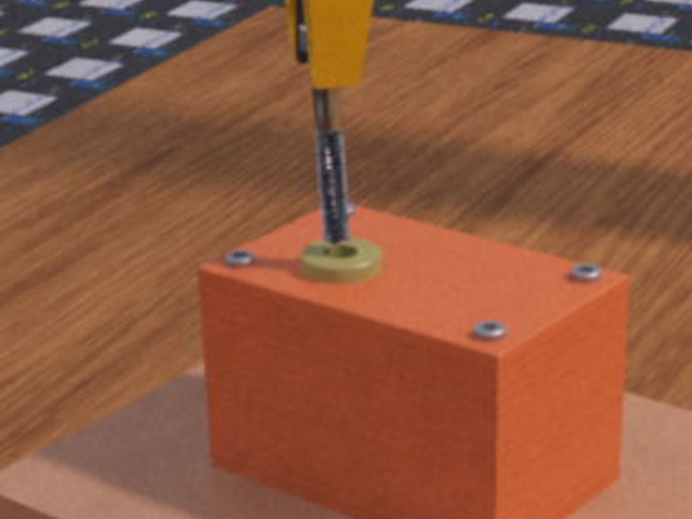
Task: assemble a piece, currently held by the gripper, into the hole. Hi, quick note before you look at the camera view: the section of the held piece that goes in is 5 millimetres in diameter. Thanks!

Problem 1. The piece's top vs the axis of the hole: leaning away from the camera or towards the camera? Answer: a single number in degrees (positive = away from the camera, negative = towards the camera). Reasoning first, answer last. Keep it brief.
If it were straight, the piece would be seen about 68° from end-on
It's seen about 72° from end-on
Its top leans 72 - 68 = 4° away from the camera, so its lower end points towards the camera
Answer: 4
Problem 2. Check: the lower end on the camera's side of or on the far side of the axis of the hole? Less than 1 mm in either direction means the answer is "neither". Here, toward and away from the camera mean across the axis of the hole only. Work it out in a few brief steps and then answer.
Lower end at (336,240), hole at (340,251)
Gap along the axis ≈ 2.3 mm
Pushed straight in, it lands at (336,252)
Its miss has a component of 0.3 px towards the camera
Scale that way ≈ 2.15 px/mm
Offset = 0.3 / 2.15 = 0.1 mm
Answer: neither
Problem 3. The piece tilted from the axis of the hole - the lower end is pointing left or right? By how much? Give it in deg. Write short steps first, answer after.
Lower end at (336,240)
20 mm back along its center line: (328,129)
If it were straight, that would be at (333,131)
The difference has a component of 4.2 px left
At about 5.8 px/mm, that's 4.2 / 5.8 = 0.7 mm
Its top leans asin(0.7 / 20) = 2° that way, so its lower end points right
Answer: right, 2 degrees
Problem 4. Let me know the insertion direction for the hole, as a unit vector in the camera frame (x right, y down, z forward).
[0.04, 0.87, 0.49]
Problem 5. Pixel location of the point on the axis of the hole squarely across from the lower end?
(340,239)
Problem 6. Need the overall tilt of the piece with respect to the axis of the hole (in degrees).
4 degrees
